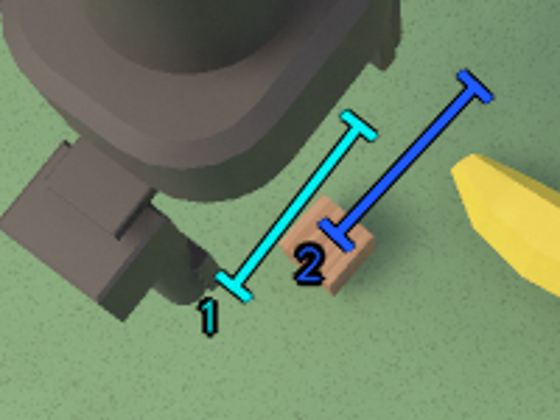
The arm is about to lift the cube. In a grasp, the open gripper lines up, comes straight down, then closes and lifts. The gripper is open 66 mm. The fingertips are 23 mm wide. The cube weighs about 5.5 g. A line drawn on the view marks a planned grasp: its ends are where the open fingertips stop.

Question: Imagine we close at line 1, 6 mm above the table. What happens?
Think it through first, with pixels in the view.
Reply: Open fingertips: (233, 286) and (359, 125)
Way in: clear.
The fingers overlap it by 15 mm from their tips.
Width at the pads: 21 mm
Once gripped, the pads press on it head-on.
Weight: about 5.5 g
Center of mass: (328, 245), 9 mm horizontally from the middle of where it's gripped
The pads can hold that.
Answer: It's held firmly, and lifts cleanly.
